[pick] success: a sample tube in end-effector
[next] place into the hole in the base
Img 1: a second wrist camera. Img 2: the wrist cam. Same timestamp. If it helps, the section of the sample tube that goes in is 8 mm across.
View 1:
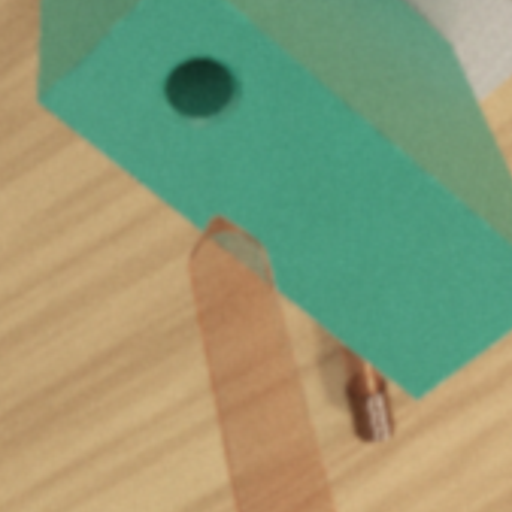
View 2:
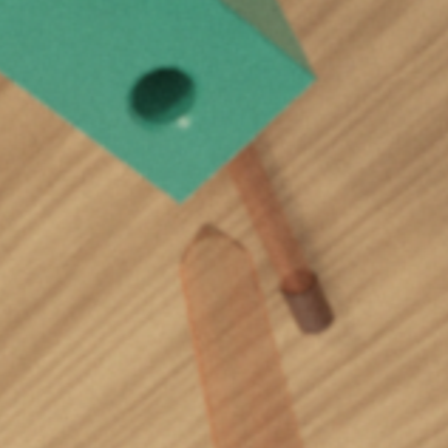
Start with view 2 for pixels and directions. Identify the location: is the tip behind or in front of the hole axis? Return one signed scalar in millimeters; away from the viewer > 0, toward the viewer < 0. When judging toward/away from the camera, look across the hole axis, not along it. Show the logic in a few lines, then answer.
View 2: tip at (207, 229), hole at (165, 99)
View 1: tip at (218, 223), hole at (199, 91)
Let g be the gap along the axis, d the offset away from view 2's camera, and s the offset to the right in view 2
s ≈ 0.1 mm
In view 2 it looks 15.5 mm out along the axis: 0.52 g + 0.85 d = 15.5
In view 1 it looks 14.1 mm out along the axis: 0.49 g - 0.87 d + 0.11 s = 14.1
Solving: g = 29.3 mm, d = 0.3 mm
Final answer: 0.3

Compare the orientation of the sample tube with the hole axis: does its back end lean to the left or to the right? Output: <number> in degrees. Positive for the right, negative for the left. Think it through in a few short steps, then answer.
Tip at (207, 229)
30 mm back along its center line: (248, 408)
If it were straight, that would be at (264, 410)
The difference has a component of 14.0 px to the left
At about 10.55 px/mm, that's 14.0 / 10.55 = 1.3 mm
Its back end leans asin(1.3 / 30) = 2° that way, so its tip points to the right
Final answer: -2

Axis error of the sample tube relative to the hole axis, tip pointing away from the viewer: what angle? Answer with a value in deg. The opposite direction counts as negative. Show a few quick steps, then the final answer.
If it were straight, the sample tube would be seen about 37° from end-on
It's seen about 35° from end-on
Its back end leans 37 - 35 = 2° toward the viewer, so its tip points away from the viewer
Final answer: 2
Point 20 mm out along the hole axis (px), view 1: (212, 178)
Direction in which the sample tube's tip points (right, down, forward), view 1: [0.00, -0.52, 0.86]
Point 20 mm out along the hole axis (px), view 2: (191, 184)
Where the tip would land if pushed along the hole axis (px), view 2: (166, 100)
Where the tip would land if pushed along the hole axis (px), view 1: (198, 90)

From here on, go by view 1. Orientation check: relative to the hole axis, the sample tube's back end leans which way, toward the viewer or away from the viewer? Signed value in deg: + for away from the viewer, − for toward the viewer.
1
